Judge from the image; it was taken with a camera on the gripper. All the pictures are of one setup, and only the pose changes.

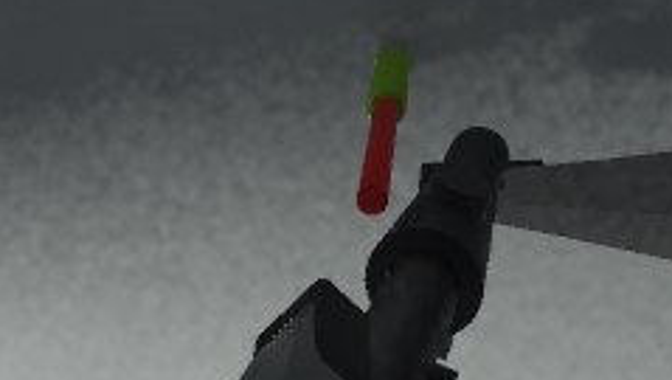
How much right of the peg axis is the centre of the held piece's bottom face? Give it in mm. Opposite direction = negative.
19.1

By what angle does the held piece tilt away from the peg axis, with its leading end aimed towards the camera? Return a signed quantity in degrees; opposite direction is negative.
1

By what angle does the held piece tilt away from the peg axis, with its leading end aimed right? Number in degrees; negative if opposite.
10
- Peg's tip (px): (371, 202)
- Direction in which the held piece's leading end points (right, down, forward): [0.23, -0.22, 0.95]

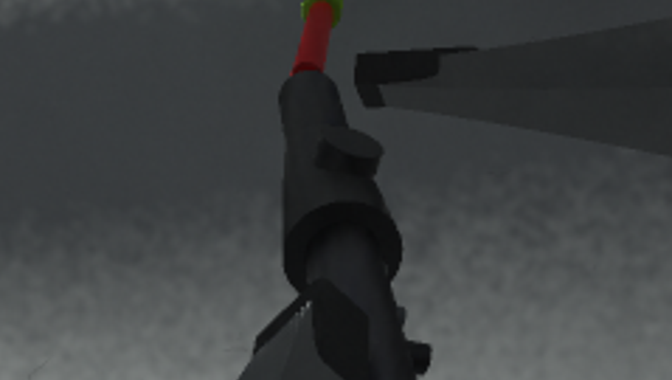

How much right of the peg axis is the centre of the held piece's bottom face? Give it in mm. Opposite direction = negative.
1.2

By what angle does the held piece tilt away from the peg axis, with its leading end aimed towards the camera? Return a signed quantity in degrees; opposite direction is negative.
6

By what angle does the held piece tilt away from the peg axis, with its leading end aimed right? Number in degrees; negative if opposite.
-10
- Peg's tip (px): (306, 78)
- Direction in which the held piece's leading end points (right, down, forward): [-0.14, -0.34, 0.93]

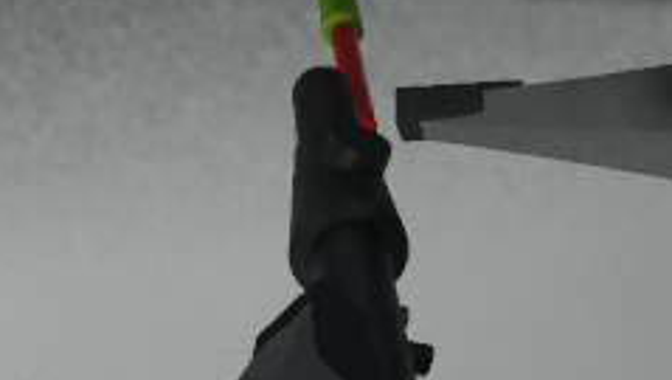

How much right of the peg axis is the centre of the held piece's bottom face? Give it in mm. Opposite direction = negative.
-5.8

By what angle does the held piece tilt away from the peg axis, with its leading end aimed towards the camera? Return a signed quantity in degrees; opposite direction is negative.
5

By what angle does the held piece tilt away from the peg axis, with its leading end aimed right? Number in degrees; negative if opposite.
-1
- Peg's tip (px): (361, 130)
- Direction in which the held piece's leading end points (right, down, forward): [-0.11, -0.35, 0.93]

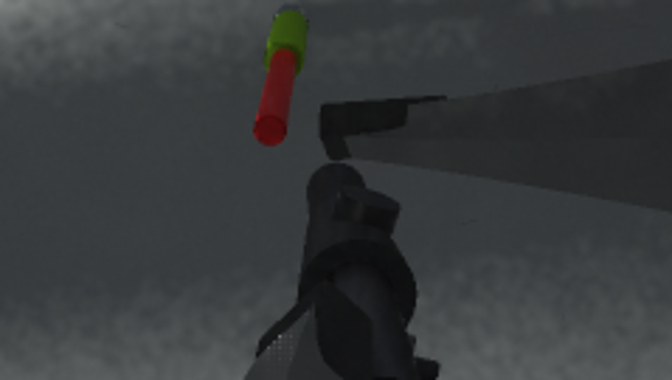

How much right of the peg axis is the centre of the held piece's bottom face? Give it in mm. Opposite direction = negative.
12.5

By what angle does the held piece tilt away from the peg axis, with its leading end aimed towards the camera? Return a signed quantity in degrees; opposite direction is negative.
-3

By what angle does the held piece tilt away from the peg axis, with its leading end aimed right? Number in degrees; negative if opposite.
-3
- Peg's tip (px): (269, 131)
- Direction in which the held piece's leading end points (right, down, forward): [-0.09, -0.13, 0.99]

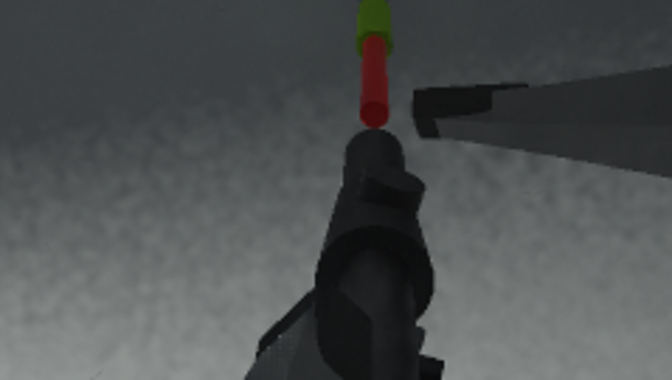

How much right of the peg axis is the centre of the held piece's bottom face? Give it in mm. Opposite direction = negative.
0.0

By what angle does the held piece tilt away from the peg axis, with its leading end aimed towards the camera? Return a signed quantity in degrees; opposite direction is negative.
0

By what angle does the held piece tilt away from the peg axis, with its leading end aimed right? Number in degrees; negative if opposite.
0
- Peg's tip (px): (374, 115)
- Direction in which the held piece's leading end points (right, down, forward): [0.00, -0.21, 0.98]

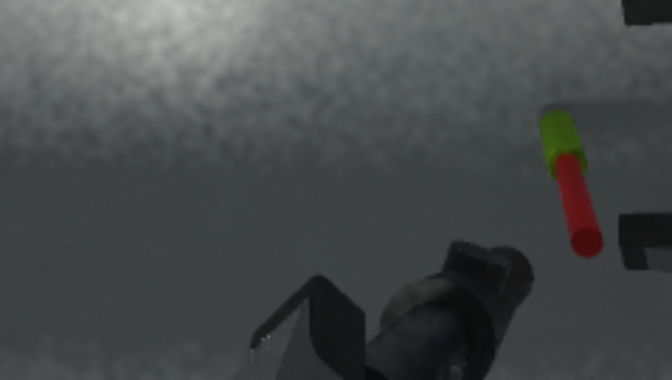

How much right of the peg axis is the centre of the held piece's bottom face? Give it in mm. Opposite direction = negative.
-15.5

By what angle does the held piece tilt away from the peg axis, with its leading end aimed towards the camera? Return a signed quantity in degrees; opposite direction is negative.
-11

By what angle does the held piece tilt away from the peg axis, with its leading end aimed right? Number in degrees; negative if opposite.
9
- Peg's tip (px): (587, 243)
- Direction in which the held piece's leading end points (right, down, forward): [0.28, 0.05, 0.96]

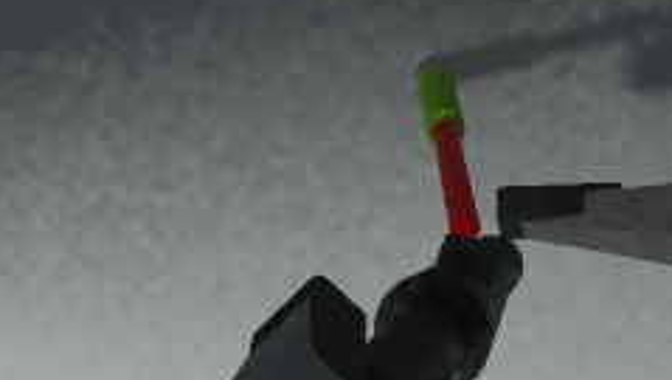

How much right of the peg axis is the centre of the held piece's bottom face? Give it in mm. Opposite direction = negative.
3.7

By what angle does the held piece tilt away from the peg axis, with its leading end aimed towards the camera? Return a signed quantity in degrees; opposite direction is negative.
-16

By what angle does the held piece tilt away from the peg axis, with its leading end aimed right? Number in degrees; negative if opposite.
12
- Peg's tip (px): (464, 229)
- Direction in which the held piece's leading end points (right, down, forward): [0.26, 0.02, 0.96]
